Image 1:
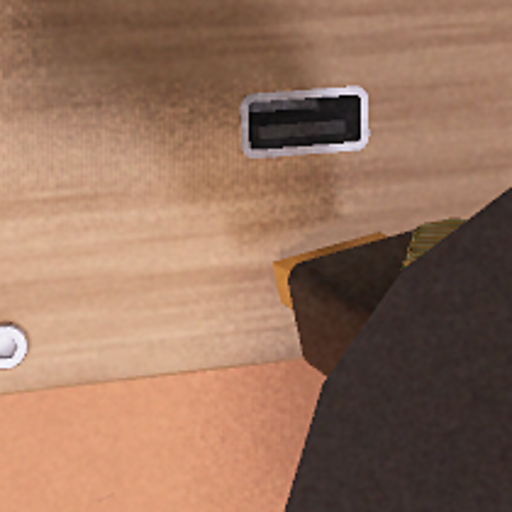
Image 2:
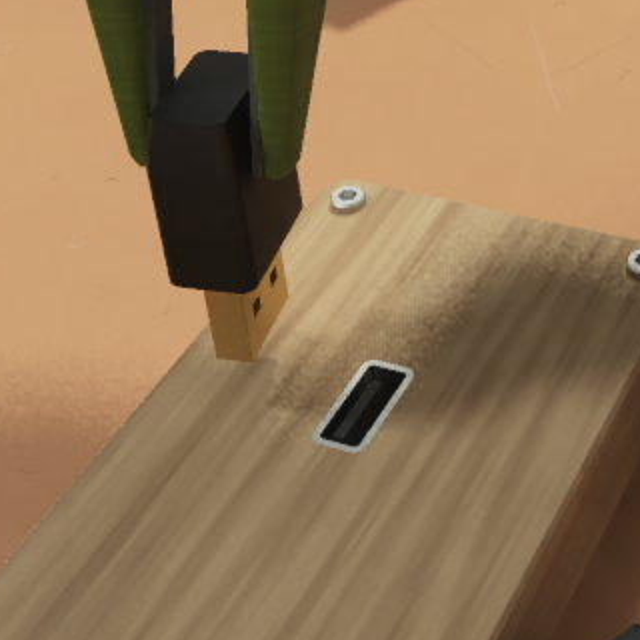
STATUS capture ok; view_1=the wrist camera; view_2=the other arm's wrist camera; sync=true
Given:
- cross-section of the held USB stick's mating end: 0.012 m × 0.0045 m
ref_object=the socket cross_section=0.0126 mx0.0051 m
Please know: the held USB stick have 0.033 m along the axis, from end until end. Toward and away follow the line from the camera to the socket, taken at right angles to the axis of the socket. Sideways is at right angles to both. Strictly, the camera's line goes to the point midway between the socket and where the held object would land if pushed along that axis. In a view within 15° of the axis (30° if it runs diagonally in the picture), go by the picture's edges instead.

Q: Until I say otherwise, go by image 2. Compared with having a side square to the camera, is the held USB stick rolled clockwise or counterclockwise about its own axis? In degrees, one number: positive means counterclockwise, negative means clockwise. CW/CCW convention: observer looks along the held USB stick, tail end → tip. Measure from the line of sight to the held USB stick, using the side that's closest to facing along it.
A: -28

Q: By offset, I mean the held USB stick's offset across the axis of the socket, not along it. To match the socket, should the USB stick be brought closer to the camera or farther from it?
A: Closer

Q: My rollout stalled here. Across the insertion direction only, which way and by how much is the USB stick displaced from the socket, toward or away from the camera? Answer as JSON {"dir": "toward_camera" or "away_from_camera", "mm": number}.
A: {"dir": "away_from_camera", "mm": 8.8}

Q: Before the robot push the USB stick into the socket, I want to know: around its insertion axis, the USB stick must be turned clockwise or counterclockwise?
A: Clockwise

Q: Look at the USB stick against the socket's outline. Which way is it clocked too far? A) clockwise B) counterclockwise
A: B

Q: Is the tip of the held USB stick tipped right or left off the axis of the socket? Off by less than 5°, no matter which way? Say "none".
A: none

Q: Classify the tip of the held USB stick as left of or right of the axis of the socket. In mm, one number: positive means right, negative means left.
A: -10.8

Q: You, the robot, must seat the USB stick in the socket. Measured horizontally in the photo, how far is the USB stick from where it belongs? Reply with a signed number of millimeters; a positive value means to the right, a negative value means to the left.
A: -10.8 mm
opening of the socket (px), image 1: (305, 122)
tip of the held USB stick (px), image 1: (330, 267)
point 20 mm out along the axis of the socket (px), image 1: (384, 148)
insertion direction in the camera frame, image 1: [-0.29, -0.11, 0.95]
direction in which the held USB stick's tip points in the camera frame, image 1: [-0.27, -0.11, 0.96]
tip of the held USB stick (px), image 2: (253, 327)
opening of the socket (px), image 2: (364, 405)
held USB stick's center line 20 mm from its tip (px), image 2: (228, 188)
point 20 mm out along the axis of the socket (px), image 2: (342, 271)
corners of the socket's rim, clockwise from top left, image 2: (370, 364), (408, 373), (357, 448), (317, 437)
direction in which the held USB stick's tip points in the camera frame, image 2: [0.04, 0.86, 0.50]
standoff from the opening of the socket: 7.5 mm
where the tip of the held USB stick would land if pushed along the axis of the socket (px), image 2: (263, 374)
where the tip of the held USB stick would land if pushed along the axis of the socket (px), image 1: (303, 252)

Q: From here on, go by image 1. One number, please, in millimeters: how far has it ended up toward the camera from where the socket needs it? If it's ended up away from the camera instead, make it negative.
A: -5.7 mm

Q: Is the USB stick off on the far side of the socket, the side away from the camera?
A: Yes

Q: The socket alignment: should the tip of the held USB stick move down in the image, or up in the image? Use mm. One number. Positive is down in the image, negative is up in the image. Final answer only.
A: -12.7

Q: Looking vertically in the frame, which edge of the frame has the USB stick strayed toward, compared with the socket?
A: The bottom edge
